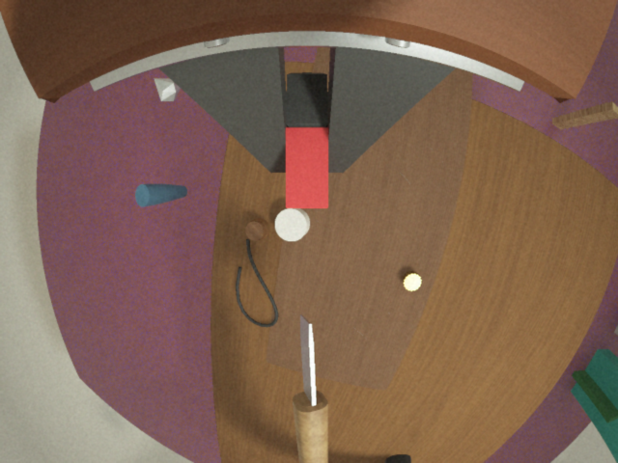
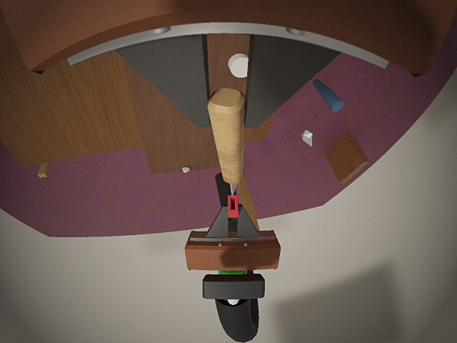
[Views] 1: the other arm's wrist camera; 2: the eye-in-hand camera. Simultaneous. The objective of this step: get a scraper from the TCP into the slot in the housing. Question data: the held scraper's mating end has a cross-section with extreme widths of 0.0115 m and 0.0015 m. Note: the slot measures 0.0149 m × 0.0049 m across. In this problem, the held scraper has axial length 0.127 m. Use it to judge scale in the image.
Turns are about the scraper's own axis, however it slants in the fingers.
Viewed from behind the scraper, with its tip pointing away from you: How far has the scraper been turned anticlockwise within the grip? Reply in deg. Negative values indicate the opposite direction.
-19
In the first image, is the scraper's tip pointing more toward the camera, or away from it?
Toward
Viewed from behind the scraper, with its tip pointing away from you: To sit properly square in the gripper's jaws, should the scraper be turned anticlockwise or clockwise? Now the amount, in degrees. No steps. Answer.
Anticlockwise, 19°
